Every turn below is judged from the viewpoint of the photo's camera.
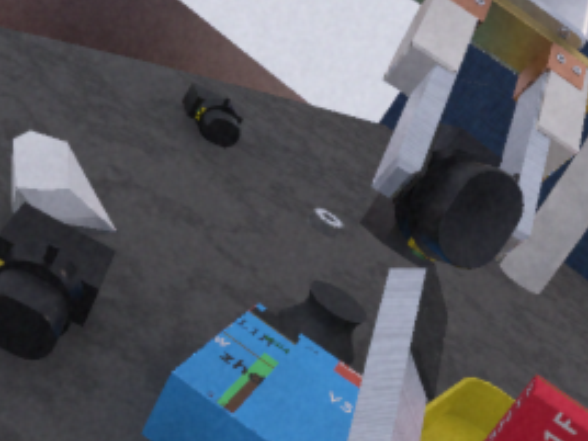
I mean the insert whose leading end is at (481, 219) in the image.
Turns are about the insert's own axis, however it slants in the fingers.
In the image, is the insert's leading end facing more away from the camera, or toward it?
Toward
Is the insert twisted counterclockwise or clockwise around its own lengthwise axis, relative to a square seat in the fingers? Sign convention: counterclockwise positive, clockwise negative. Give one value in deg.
-4.0
